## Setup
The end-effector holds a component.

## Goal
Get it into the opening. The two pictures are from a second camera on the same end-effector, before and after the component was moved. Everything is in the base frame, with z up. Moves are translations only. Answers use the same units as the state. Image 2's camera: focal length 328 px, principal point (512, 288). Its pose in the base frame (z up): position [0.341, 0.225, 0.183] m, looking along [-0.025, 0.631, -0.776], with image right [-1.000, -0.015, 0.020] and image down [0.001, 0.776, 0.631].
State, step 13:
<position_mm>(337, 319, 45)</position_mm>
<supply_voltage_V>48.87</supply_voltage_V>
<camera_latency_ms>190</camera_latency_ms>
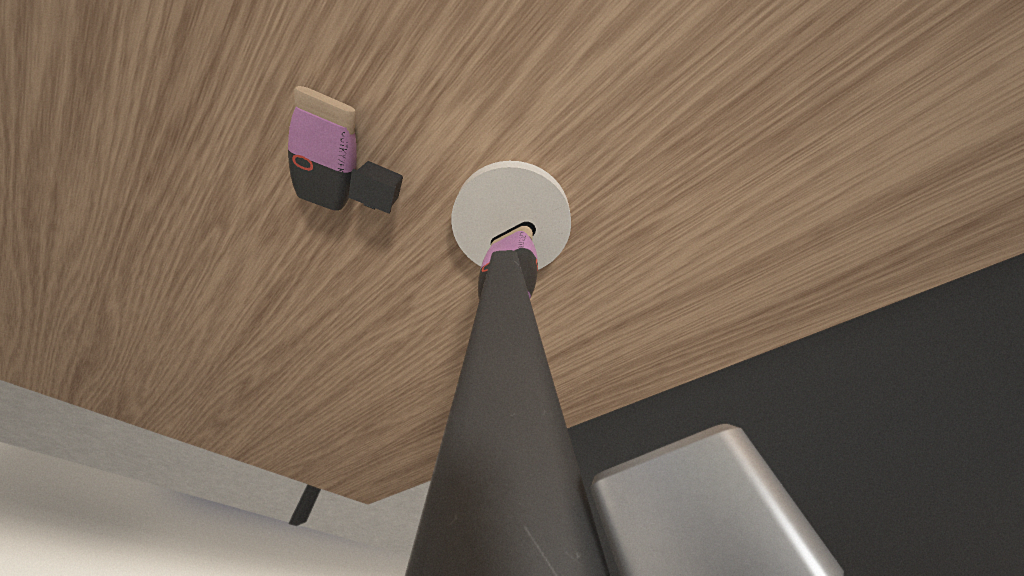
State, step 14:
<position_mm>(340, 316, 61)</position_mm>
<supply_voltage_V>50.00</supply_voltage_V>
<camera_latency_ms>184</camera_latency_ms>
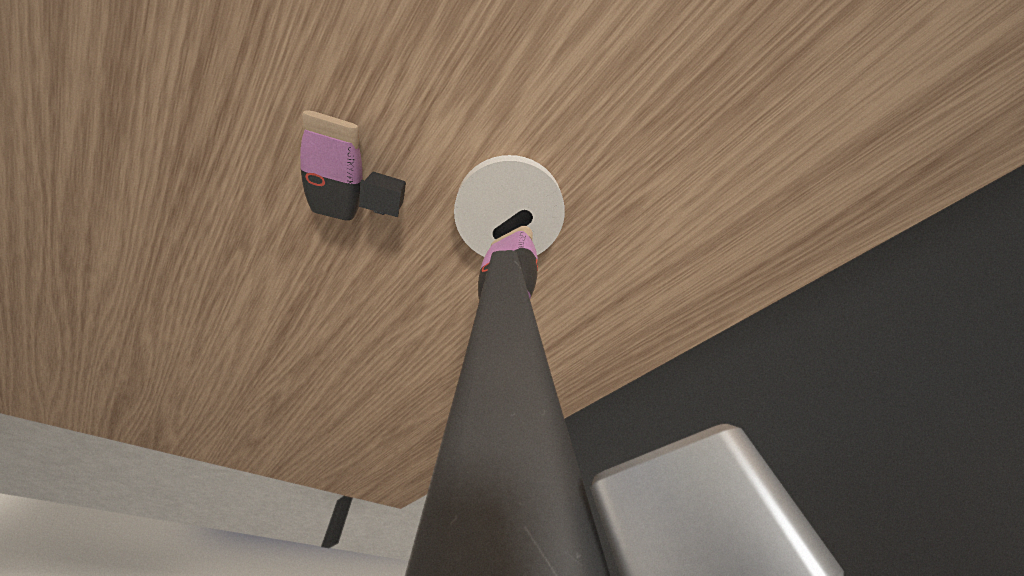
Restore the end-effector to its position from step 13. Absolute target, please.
(337, 319, 45)

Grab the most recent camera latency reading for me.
184 ms

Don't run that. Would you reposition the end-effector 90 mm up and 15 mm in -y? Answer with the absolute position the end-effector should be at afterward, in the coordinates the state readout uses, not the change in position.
(340, 301, 151)
